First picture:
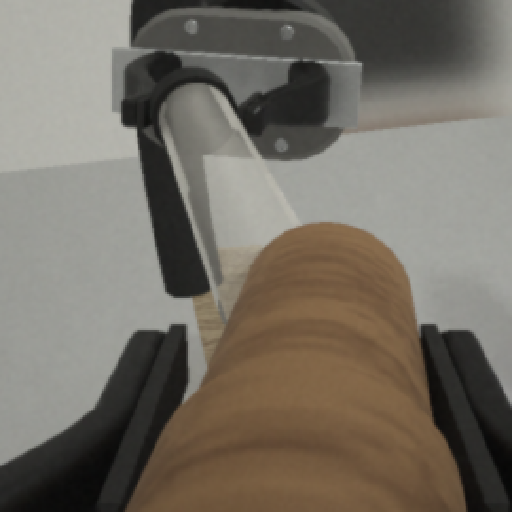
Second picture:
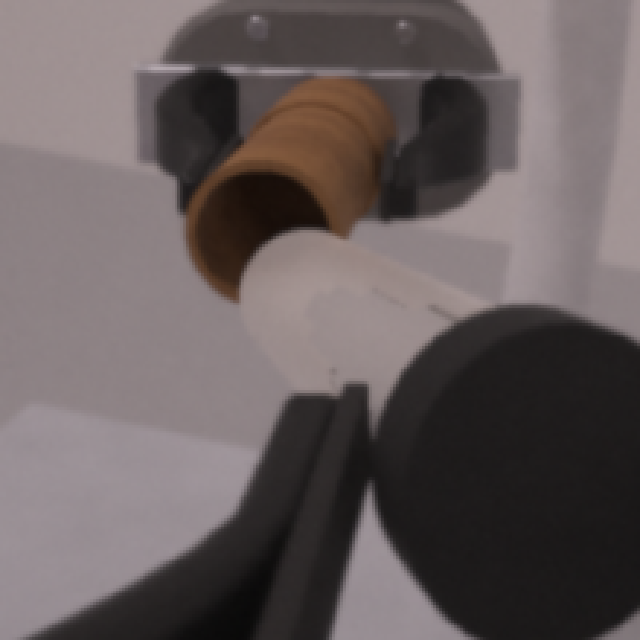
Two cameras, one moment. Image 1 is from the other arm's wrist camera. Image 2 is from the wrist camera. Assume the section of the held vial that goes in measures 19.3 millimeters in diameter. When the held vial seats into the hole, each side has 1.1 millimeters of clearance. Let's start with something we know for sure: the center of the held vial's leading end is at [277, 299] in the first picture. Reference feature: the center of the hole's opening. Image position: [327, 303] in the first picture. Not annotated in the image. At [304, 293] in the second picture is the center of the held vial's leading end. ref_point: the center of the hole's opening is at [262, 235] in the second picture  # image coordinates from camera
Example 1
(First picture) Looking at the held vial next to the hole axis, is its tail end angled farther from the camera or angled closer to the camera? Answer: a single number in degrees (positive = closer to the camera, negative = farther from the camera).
8
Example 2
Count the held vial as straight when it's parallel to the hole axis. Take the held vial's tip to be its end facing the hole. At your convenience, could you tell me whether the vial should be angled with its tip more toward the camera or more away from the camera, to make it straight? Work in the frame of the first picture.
Toward
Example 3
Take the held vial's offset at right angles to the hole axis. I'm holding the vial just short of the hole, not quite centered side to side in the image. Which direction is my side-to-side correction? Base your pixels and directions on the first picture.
Rightward.
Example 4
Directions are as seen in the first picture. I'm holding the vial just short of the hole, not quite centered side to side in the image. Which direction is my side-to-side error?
Leftward.
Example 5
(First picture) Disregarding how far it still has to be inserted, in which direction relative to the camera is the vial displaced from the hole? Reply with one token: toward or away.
away
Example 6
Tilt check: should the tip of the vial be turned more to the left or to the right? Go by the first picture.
left
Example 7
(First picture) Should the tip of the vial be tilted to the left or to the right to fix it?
The tip should be tilted to the left.
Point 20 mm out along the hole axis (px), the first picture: [333, 255]
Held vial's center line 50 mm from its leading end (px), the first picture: [219, 171]
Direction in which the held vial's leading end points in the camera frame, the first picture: [0.29, 0.40, -0.87]
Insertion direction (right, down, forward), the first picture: [-0.08, 0.21, -0.97]
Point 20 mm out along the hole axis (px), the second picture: [230, 280]
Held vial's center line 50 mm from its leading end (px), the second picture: [396, 363]
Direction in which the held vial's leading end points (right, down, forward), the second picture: [-0.36, 0.00, 0.93]
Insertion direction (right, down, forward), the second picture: [0.02, -0.21, 0.98]
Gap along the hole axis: 12 mm
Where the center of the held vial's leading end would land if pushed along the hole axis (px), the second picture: [318, 266]
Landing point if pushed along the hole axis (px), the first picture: [267, 331]
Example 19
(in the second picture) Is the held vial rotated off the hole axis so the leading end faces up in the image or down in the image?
Down
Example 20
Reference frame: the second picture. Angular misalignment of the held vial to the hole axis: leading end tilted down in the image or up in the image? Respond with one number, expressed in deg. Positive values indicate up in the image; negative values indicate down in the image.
-11
